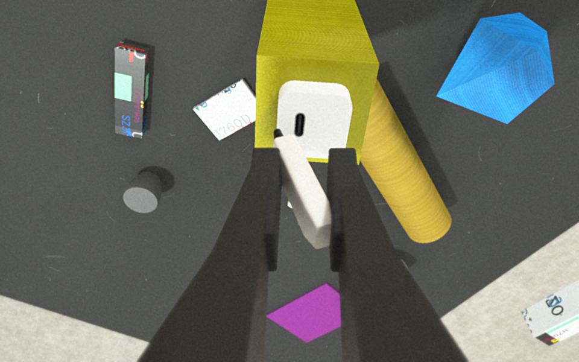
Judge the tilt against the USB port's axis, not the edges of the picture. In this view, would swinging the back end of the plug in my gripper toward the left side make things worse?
No
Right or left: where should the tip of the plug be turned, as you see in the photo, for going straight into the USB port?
right
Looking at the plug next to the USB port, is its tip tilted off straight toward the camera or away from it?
Its tip is tilted off toward the camera.
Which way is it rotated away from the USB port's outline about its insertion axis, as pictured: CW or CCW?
CCW
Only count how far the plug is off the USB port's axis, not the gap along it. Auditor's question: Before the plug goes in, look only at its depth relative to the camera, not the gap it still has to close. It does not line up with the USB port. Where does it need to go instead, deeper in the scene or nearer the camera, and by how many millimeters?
Nearer the camera, 2.4 mm
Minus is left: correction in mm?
7.1 mm
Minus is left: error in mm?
-7.1 mm
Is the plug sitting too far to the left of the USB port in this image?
Yes
